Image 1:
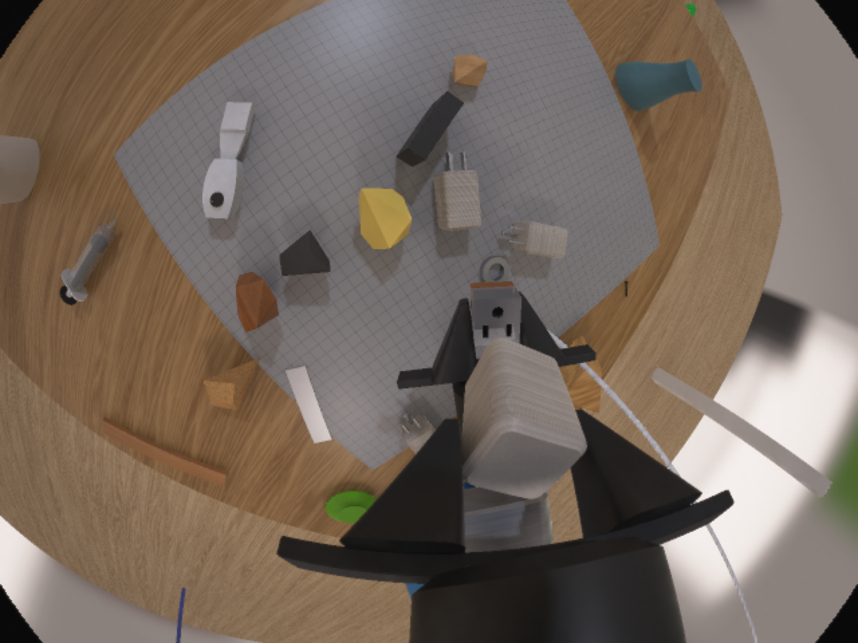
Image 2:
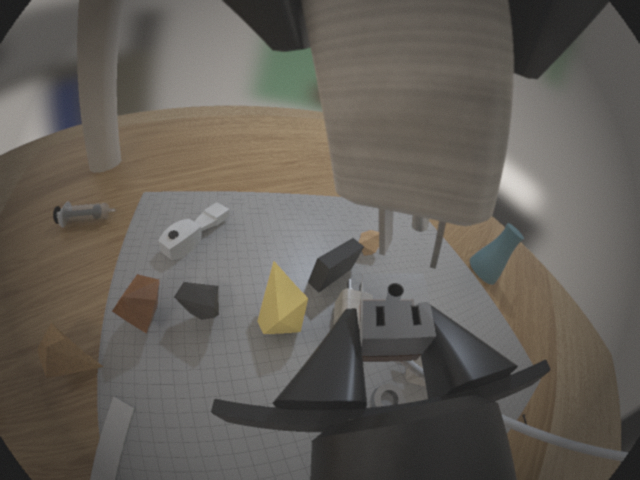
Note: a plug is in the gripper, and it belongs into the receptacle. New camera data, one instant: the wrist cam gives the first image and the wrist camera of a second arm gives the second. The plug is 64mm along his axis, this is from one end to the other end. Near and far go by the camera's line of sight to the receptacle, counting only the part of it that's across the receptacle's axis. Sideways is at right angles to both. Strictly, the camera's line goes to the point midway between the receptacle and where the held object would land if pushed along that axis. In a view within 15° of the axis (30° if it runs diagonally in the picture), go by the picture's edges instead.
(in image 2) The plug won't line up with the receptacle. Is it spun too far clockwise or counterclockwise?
It's spun 25° too far clockwise.
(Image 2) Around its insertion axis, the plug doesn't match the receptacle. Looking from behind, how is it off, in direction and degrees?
Clockwise by 25°
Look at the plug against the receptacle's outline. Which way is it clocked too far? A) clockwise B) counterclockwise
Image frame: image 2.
A
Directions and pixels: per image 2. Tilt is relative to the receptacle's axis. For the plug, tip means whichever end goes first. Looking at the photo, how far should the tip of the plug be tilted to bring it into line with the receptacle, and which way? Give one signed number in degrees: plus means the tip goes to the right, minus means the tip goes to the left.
-5°
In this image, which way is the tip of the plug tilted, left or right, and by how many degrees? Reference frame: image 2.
Right, 5 degrees
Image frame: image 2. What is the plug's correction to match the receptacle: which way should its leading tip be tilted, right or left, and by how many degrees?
Left, 5 degrees
